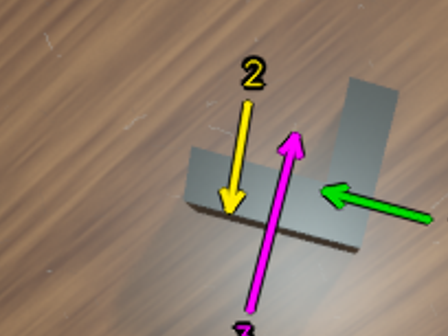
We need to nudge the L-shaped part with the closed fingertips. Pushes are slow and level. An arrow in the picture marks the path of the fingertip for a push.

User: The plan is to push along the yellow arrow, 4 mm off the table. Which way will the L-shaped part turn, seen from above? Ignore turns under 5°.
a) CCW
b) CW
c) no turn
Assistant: a
